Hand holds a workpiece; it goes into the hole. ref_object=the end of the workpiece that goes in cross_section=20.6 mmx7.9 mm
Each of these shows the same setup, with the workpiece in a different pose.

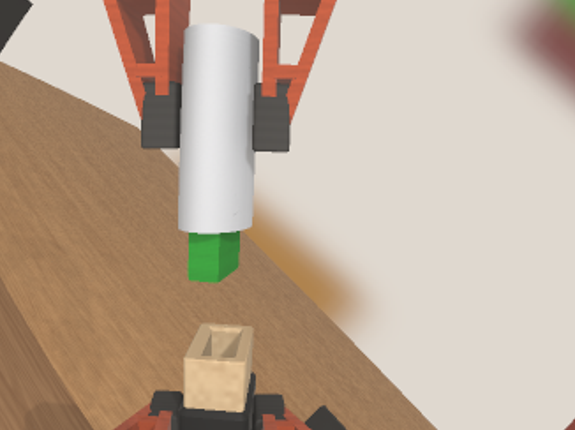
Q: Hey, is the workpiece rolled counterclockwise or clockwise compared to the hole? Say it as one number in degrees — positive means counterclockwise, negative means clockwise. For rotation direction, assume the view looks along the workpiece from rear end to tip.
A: -9.0
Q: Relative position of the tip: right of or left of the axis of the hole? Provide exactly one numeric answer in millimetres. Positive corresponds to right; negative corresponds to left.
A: -2.2
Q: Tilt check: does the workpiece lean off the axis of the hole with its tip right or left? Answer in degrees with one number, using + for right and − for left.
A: -0.2
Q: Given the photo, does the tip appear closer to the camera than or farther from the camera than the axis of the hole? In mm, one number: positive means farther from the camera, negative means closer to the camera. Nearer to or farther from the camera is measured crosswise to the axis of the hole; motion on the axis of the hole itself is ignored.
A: -0.5
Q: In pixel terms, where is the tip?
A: (214, 274)
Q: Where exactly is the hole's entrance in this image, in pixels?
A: (221, 341)
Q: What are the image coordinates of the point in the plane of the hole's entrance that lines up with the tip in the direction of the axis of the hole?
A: (213, 341)

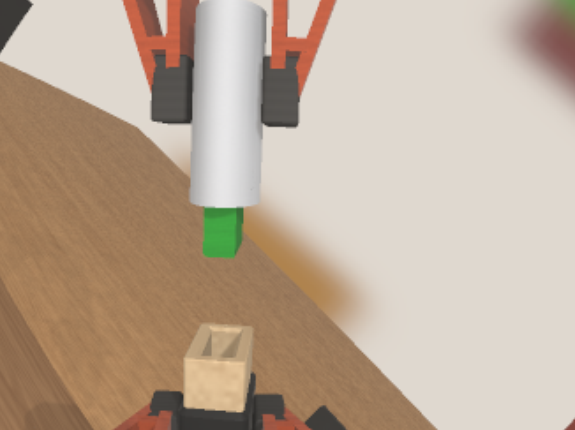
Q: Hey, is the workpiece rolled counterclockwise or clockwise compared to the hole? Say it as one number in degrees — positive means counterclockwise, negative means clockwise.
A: 0.0
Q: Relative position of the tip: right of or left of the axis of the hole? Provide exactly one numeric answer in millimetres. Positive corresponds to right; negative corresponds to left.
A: 0.0
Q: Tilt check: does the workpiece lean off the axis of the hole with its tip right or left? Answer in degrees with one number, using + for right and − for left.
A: 0.0
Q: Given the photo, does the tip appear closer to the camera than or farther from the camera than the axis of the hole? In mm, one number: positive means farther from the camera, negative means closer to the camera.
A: 0.0
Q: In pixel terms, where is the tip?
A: (223, 249)
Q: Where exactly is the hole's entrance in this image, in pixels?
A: (221, 341)
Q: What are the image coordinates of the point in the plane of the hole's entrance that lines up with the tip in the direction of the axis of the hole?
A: (221, 341)

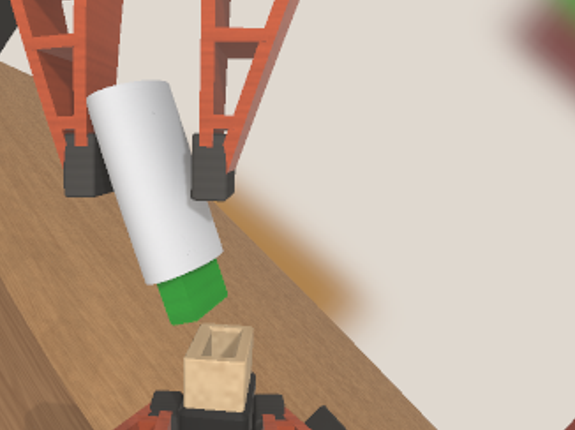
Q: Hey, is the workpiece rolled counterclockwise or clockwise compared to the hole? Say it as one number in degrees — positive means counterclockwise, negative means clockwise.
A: -17.6
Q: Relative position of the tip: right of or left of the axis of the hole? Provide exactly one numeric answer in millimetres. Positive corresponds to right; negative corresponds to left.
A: -5.7
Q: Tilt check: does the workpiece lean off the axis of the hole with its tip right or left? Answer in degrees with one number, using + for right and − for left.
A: 19.4
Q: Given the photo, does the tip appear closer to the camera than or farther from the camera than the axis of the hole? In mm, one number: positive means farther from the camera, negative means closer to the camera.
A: 1.0
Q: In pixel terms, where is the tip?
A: (201, 310)
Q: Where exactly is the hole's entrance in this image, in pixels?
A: (221, 341)
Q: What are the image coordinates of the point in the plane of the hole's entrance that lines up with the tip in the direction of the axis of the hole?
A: (200, 339)
